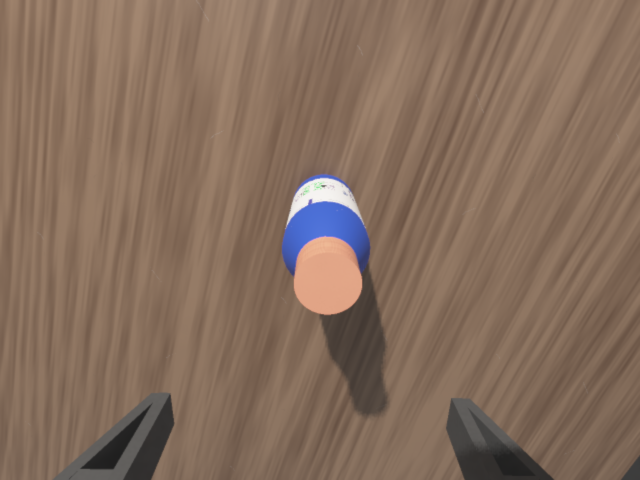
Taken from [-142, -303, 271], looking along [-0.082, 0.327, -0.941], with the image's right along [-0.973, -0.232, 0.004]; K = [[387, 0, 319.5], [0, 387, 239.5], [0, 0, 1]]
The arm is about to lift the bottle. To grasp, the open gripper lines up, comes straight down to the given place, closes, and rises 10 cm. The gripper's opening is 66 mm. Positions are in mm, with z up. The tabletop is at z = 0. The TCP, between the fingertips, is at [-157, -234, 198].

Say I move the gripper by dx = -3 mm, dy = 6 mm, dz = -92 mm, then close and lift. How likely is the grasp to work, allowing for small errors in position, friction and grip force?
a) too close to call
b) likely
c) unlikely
a
